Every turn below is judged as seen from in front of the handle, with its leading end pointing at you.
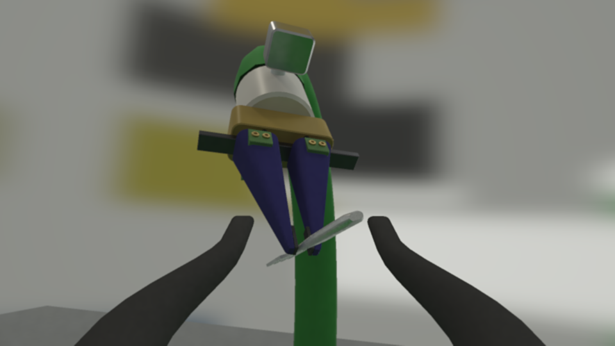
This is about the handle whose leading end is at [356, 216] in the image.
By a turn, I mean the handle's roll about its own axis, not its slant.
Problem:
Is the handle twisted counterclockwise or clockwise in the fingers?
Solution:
counterclockwise
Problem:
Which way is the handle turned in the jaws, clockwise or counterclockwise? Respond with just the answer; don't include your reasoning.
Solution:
counterclockwise
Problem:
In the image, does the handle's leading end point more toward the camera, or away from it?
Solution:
toward
